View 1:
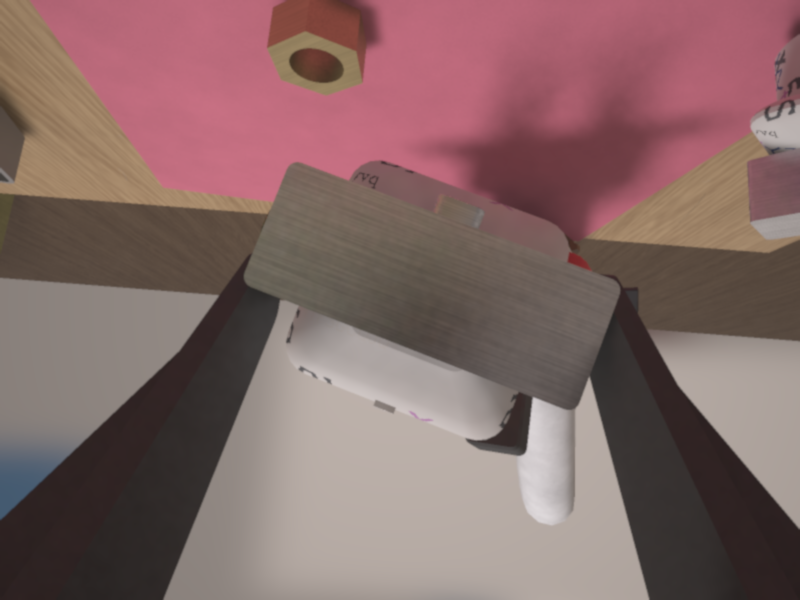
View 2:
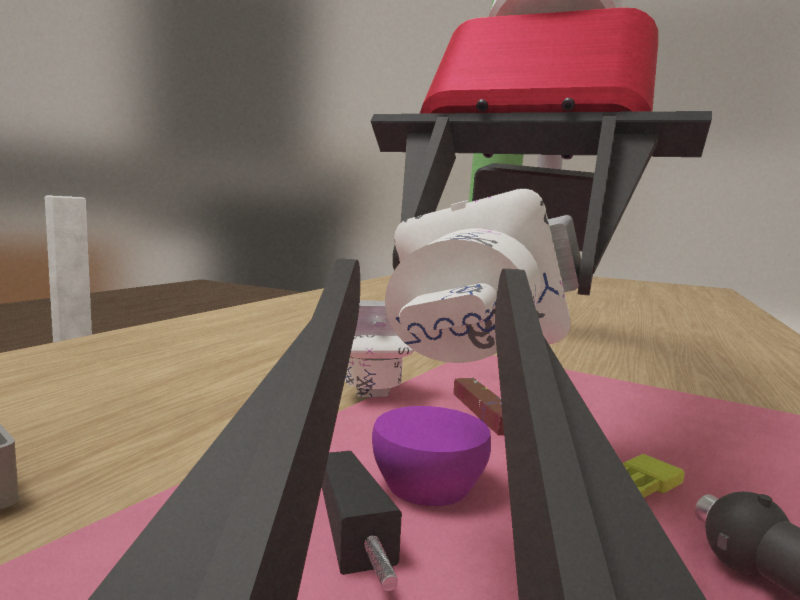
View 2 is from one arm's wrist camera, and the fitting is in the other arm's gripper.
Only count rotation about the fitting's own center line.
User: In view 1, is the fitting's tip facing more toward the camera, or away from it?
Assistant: Away

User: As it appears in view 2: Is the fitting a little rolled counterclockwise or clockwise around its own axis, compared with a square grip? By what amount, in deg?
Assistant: Counterclockwise, 17°

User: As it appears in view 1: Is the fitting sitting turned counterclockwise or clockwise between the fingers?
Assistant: Clockwise

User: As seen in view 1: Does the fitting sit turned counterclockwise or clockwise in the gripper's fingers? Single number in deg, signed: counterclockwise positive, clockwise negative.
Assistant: -17
